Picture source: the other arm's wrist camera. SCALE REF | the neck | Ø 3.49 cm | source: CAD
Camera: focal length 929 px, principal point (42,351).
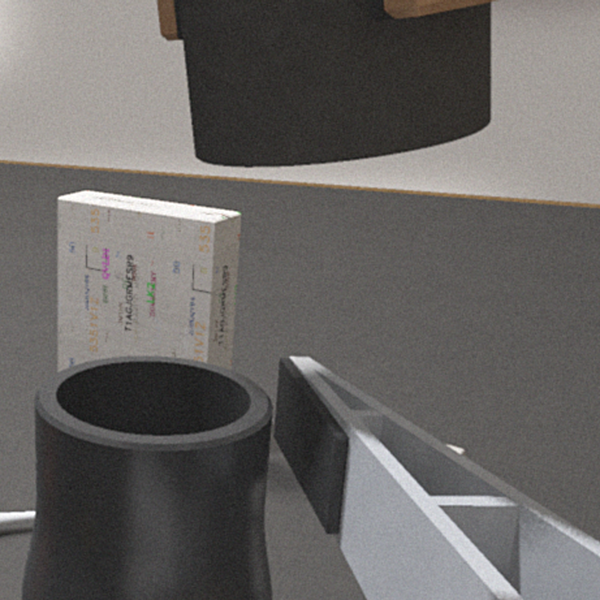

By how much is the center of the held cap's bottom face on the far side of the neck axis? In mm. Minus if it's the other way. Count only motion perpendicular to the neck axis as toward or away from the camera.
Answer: 18

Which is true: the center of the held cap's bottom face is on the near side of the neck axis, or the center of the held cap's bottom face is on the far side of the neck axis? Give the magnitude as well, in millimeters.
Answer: far side, 18 mm

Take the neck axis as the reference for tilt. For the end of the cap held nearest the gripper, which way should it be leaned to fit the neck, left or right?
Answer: right

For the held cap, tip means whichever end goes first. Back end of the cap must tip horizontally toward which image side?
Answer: Right

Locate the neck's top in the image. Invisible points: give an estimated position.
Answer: (152,394)

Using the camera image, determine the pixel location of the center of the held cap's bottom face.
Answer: (335,137)

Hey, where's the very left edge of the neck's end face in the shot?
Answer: (42,386)

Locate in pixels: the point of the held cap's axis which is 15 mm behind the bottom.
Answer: (330,31)

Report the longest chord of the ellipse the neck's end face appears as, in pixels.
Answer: 229 px

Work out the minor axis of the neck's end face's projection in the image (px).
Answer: 87 px

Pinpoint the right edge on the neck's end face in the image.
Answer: (268,403)

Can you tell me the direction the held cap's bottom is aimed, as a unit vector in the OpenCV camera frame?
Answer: [0.16, 0.93, 0.33]

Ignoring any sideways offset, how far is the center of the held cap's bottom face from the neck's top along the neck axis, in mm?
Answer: 36 mm

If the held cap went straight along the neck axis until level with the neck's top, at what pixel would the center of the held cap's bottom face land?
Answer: (313,363)

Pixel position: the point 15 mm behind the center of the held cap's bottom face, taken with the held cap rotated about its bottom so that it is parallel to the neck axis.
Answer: (346,29)

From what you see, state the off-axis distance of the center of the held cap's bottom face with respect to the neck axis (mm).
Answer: 30 mm
